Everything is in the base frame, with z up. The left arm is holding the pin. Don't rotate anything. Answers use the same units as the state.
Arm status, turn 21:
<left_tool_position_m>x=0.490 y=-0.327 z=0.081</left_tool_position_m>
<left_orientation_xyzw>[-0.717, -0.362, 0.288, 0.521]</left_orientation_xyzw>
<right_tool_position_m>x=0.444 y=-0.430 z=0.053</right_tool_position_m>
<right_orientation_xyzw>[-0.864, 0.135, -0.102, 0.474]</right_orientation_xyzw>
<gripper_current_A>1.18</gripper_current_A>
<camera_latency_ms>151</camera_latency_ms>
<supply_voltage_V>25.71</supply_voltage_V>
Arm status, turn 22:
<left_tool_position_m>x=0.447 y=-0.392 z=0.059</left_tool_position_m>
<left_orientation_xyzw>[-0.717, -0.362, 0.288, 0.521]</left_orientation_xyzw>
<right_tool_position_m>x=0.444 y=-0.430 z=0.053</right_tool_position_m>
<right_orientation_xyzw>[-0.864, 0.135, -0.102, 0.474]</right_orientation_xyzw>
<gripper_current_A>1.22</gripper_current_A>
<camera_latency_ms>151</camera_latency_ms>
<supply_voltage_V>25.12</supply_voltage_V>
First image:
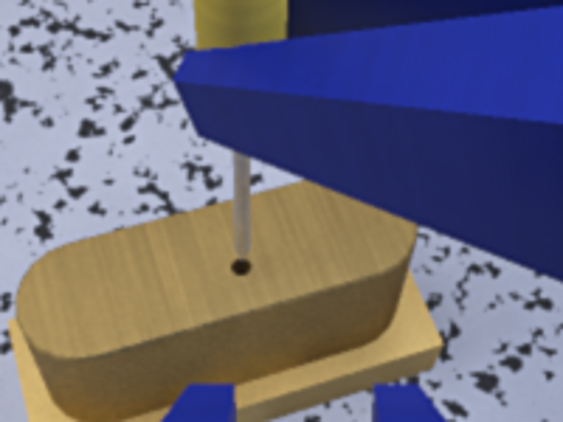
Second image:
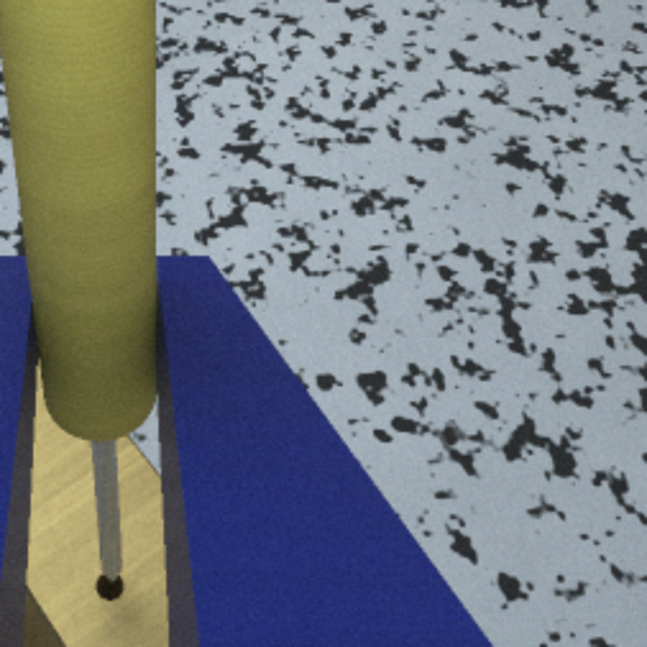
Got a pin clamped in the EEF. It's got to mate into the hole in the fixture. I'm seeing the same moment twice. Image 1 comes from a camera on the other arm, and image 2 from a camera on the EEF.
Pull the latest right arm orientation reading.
[-0.864, 0.135, -0.102, 0.474]

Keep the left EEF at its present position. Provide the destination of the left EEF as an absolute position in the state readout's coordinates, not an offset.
x=0.447 y=-0.392 z=0.059

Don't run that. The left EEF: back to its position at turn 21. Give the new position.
x=0.490 y=-0.327 z=0.081
